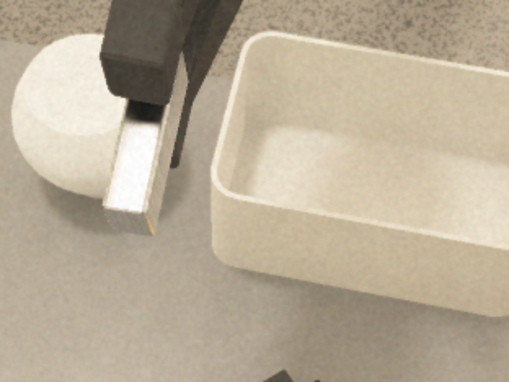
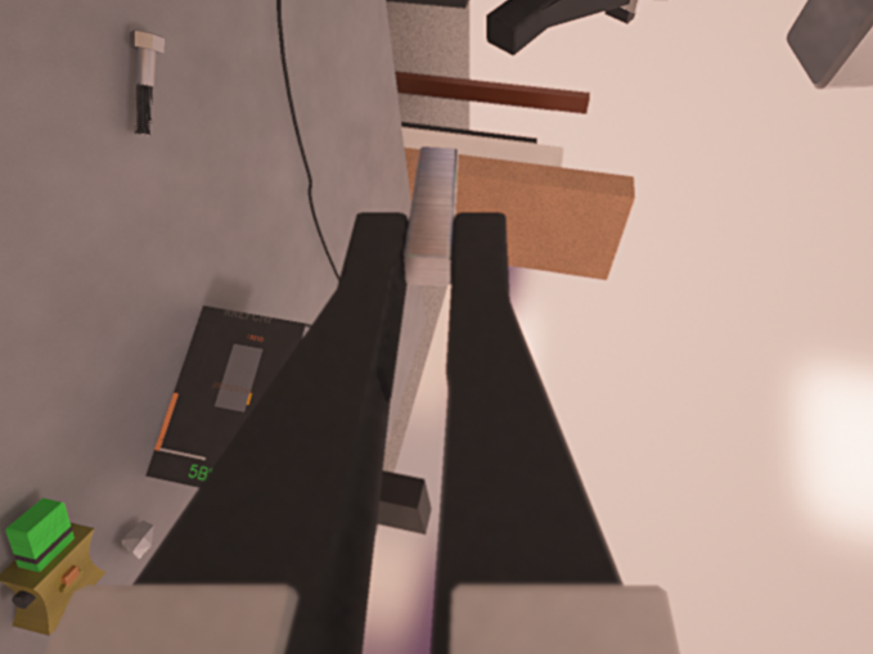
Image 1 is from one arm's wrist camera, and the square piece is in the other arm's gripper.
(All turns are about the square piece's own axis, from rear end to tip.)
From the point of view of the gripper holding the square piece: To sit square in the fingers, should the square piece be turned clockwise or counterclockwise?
counterclockwise
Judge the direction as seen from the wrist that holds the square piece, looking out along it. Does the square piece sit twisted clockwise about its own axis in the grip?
yes
